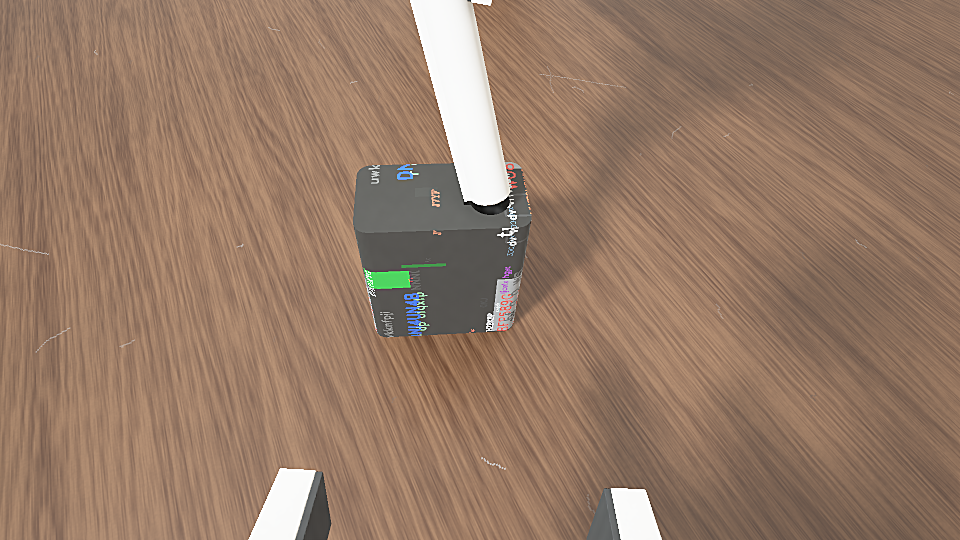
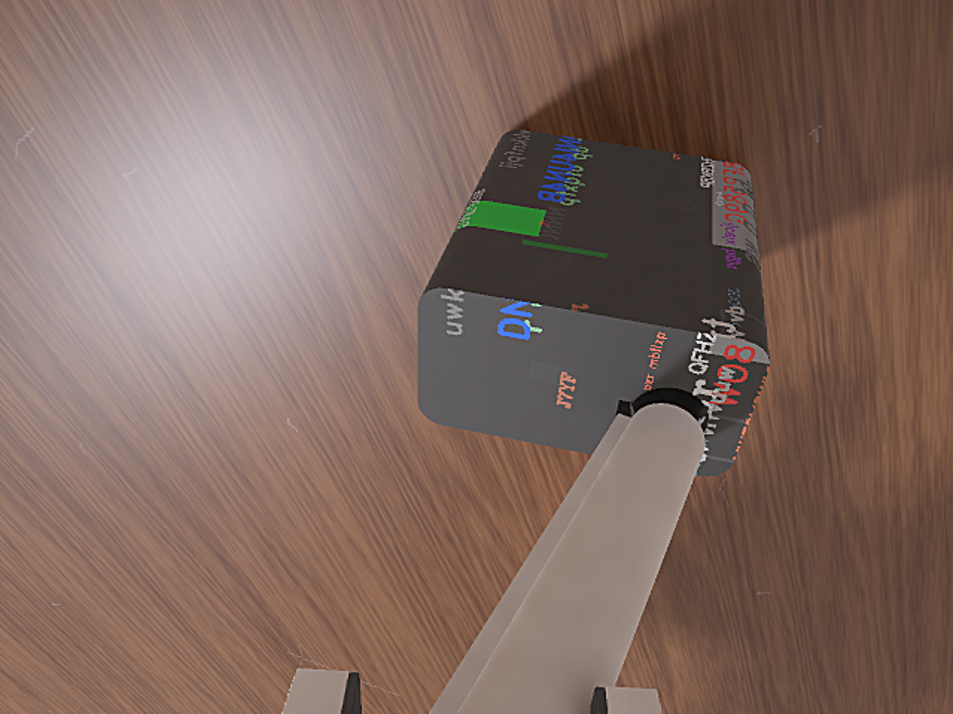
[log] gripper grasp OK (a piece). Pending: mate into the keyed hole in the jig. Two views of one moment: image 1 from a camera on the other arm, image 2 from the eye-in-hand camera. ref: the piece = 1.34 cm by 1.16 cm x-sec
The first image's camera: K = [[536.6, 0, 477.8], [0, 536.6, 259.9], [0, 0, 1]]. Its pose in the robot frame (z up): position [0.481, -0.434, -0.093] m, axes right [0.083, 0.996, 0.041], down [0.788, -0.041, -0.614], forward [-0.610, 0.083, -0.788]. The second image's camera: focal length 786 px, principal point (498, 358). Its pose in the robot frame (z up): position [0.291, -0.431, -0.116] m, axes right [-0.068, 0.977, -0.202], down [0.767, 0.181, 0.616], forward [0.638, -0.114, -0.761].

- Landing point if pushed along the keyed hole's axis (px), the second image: (666, 422)
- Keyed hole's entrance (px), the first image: (489, 200)
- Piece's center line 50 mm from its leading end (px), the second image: (550, 675)
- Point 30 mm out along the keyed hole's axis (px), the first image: (496, 115)
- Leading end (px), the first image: (490, 194)
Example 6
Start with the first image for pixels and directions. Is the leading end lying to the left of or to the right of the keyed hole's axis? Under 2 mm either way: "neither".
neither
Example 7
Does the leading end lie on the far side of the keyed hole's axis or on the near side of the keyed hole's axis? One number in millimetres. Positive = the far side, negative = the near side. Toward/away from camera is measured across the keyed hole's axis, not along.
-1.1
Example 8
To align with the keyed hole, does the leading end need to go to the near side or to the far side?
Far side
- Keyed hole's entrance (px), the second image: (668, 417)
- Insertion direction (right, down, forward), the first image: [-0.04, 0.61, 0.79]
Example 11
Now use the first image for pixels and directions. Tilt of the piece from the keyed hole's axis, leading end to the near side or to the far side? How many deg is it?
Near side, 11.4 degrees
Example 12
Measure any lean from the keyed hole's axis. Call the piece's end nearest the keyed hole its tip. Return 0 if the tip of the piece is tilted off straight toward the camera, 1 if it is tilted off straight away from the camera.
0
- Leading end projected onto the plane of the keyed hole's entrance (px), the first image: (490, 202)
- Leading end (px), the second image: (666, 437)
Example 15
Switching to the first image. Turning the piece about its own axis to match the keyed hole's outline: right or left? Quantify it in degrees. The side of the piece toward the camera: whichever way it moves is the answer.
Right, 0.8 degrees
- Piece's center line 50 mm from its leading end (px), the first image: (448, 13)
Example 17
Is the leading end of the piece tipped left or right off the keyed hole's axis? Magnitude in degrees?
Right, 15.0 degrees
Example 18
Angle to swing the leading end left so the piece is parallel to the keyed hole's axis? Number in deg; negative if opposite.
15.0
